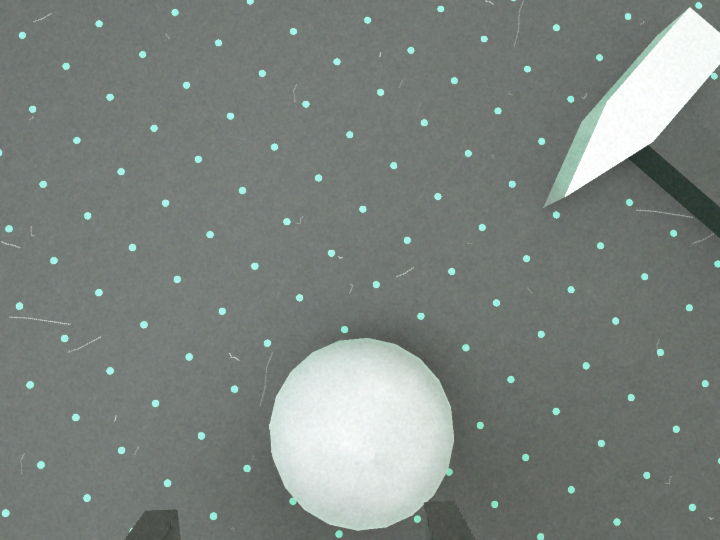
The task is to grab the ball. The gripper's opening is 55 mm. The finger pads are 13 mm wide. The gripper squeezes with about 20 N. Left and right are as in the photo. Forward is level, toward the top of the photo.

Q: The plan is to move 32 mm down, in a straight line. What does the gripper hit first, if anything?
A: The ball

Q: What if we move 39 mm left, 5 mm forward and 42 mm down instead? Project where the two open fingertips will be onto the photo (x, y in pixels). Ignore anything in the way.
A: [87, 462] and [273, 457]

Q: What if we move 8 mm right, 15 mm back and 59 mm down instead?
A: [254, 508] and [421, 503]

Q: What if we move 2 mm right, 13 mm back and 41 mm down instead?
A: [226, 524] and [411, 519]

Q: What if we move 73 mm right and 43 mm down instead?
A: [460, 475] and [638, 470]
